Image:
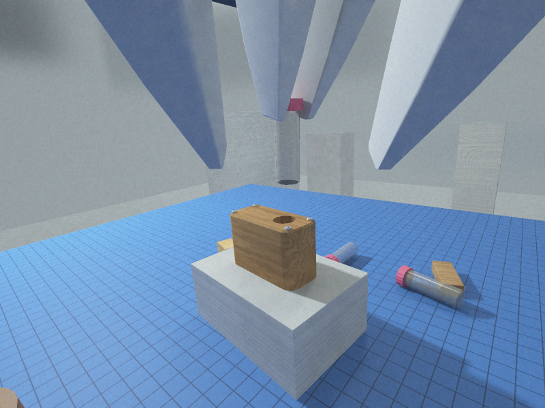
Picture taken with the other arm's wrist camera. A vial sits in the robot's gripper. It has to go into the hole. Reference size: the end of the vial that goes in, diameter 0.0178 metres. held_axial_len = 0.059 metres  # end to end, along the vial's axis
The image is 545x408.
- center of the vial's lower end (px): (288, 182)
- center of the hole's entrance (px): (284, 219)
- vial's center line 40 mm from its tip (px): (287, 127)
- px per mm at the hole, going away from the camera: 0.4
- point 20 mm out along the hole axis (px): (283, 195)
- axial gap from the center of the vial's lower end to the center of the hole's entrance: 31 mm
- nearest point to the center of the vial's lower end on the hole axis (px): (282, 181)
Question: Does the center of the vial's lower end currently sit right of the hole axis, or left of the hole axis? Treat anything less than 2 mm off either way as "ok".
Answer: right
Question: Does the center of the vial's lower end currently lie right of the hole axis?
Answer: yes
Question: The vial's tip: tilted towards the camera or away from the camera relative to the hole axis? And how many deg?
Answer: away, 2.4°
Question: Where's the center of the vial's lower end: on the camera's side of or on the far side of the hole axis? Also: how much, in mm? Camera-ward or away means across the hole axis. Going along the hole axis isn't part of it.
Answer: Unclear from this view: somewhere between 7 mm to the camera's side and 4 mm to the far side. I'd look again from closer, or from another side.
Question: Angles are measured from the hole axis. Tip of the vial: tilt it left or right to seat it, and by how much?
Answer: Right by 1.9°
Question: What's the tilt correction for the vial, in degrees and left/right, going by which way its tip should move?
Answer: 1.9° right
